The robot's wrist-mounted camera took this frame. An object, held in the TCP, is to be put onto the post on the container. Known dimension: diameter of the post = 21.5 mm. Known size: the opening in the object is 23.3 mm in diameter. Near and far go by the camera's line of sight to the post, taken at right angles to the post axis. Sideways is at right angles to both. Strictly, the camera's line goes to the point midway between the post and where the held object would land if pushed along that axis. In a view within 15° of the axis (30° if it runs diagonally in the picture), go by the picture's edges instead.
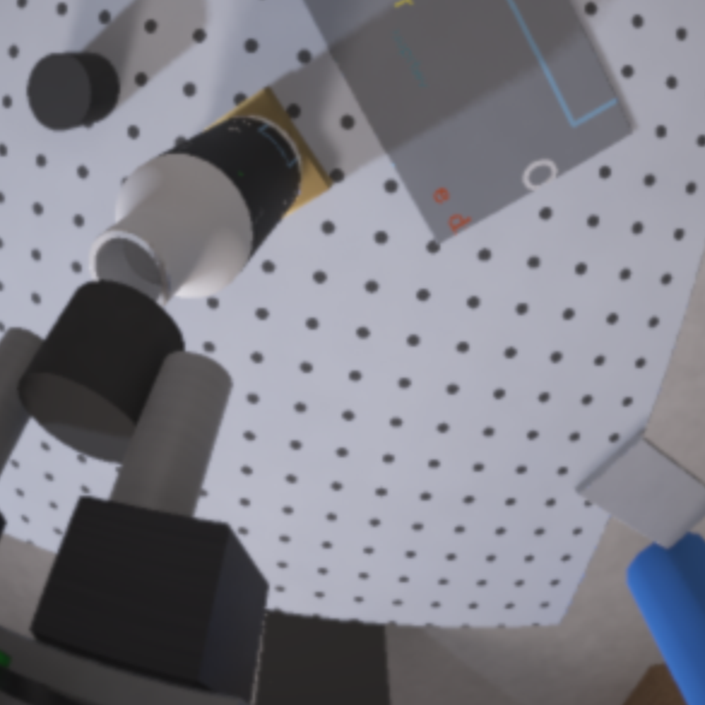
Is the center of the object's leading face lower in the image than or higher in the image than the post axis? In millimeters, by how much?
8.0 mm lower
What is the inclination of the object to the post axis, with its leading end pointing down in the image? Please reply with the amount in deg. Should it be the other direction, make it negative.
-12
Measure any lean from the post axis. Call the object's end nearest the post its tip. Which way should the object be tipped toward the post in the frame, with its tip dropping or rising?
dropping
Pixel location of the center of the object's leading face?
(127, 327)
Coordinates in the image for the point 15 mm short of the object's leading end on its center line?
(99, 381)
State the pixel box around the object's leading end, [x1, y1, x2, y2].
[72, 278, 185, 370]
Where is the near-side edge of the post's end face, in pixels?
(152, 249)
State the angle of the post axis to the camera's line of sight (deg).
40
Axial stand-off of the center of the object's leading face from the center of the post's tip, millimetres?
12.2 mm
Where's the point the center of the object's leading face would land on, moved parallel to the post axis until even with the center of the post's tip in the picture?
(152, 301)
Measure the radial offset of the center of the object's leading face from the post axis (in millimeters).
8.0
